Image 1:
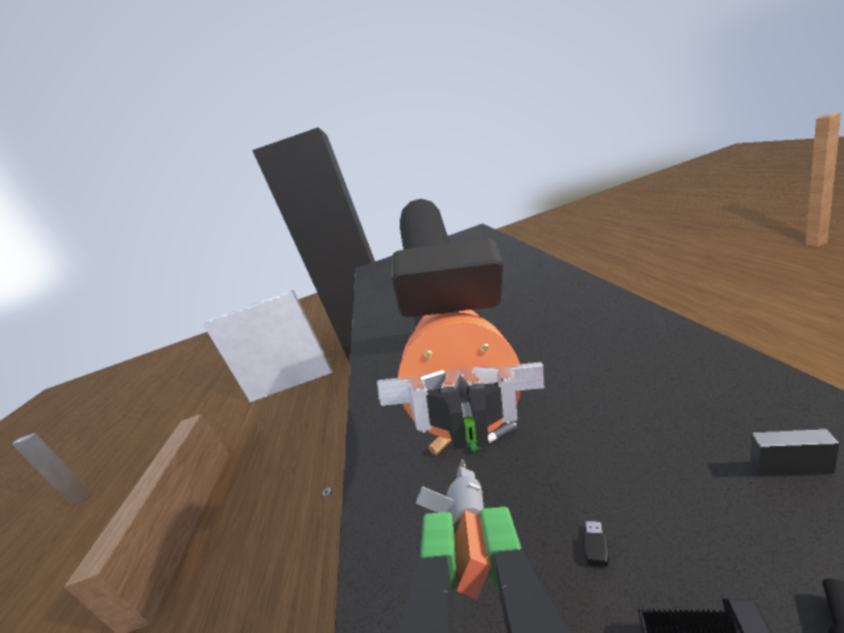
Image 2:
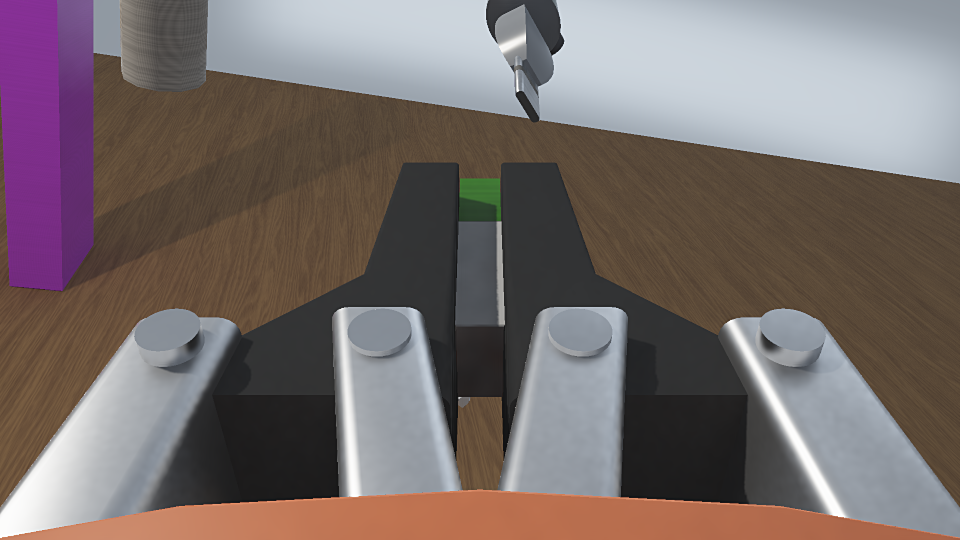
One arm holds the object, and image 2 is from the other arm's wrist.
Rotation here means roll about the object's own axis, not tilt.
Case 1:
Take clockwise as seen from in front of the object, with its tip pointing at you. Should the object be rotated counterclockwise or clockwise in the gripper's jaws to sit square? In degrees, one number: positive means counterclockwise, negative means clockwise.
-29

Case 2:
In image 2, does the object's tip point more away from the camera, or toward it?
Toward

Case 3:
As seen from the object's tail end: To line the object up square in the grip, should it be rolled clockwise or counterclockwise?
Counterclockwise

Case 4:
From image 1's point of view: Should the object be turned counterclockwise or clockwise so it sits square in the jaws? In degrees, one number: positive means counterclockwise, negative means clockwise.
29
